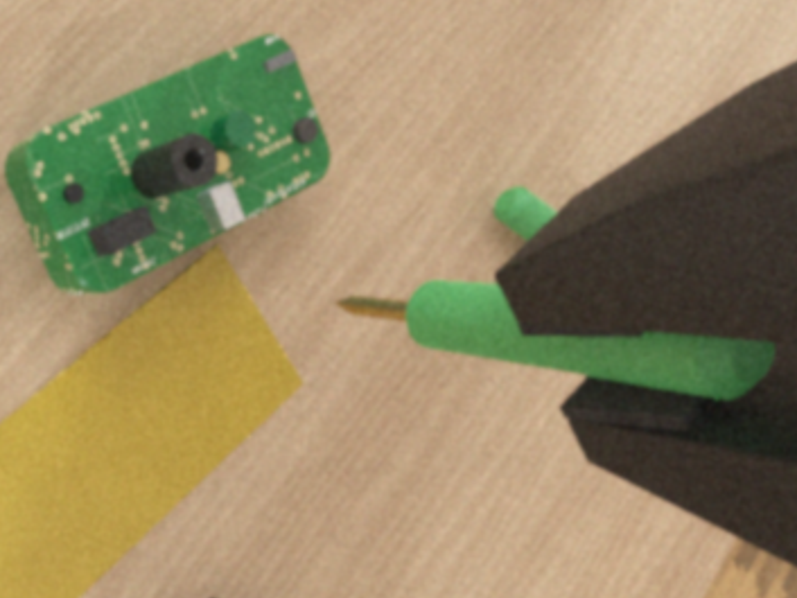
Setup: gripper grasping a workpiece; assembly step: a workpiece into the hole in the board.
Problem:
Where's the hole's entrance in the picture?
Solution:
(195, 160)
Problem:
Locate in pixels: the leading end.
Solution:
(335, 302)
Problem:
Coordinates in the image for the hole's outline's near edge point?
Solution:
(185, 161)
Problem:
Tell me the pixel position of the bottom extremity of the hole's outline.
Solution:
(196, 171)
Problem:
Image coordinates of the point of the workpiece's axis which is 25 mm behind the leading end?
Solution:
(436, 314)
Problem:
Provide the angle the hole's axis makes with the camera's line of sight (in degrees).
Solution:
33°
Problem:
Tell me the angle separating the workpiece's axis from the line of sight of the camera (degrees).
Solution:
36°
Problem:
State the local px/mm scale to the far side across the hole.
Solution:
4.6
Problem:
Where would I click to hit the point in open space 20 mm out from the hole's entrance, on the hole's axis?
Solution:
(258, 138)
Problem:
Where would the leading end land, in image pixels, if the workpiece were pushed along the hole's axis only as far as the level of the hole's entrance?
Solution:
(280, 304)
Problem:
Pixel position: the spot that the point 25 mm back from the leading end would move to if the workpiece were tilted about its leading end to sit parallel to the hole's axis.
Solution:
(446, 299)
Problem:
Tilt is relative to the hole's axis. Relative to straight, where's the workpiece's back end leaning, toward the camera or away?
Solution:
It's leaning toward the camera.
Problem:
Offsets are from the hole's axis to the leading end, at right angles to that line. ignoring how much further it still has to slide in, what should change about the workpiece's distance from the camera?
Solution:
make it closer
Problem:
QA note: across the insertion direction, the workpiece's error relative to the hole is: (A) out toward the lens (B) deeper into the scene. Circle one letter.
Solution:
B
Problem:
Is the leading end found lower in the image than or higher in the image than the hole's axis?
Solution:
Lower
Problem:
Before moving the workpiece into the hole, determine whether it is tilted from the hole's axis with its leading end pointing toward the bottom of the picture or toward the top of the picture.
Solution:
Up
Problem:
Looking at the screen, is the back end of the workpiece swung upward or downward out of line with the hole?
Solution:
downward
